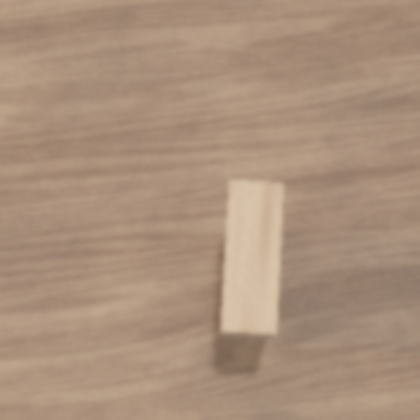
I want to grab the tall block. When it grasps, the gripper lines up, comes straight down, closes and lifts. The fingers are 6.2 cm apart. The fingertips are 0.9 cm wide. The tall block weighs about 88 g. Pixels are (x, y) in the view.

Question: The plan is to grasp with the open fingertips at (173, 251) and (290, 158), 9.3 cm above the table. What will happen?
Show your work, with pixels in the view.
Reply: Way in: clear.
The fingers overlap it by 3.1 cm from their tips.
They meet a corner or a slope.
That's too steep for friction to hold.
Answer: It slips out of the fingers as they lift.
